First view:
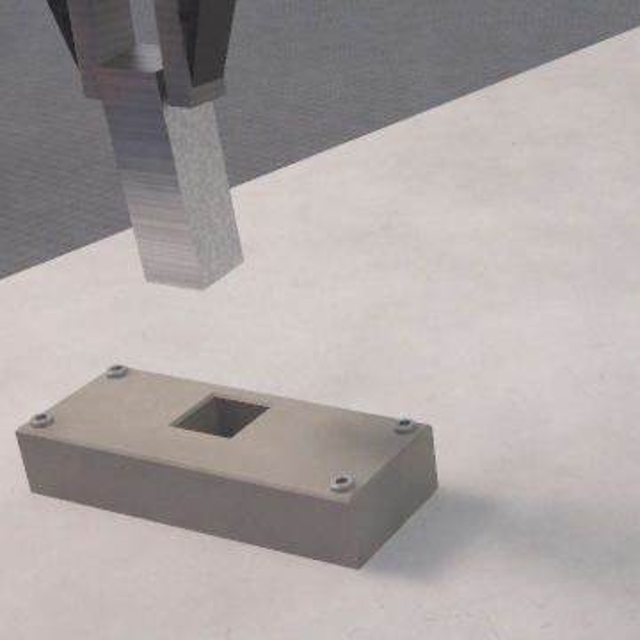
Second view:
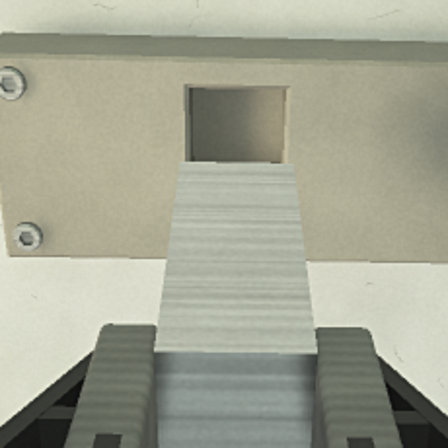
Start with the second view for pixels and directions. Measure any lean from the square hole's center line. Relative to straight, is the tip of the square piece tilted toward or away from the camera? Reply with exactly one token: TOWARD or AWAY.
TOWARD
